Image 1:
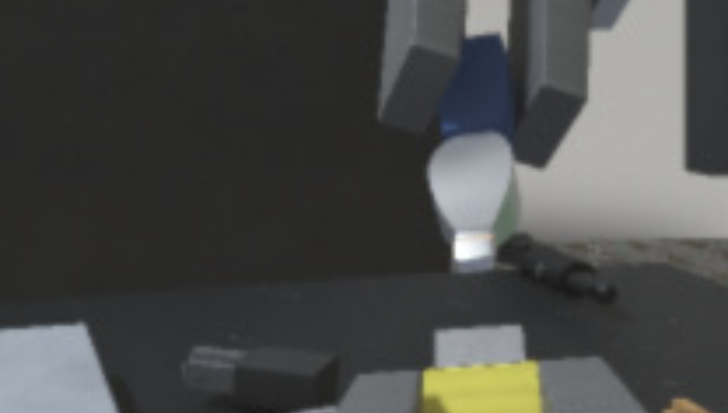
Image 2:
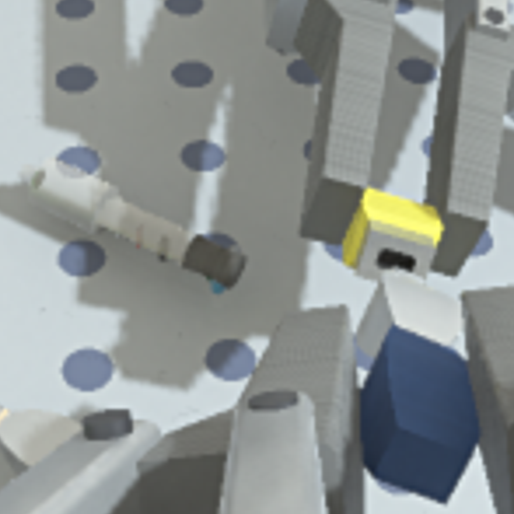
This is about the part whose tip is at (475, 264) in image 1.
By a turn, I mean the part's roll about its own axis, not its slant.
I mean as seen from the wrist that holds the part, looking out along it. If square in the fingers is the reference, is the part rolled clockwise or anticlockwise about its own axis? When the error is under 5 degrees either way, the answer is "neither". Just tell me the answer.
Clockwise
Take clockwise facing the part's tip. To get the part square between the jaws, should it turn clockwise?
Yes
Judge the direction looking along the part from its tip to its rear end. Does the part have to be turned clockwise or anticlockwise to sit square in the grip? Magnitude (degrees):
Clockwise, 30.7 degrees
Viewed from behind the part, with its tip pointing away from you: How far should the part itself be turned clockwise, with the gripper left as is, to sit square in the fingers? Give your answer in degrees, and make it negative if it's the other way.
-30.7
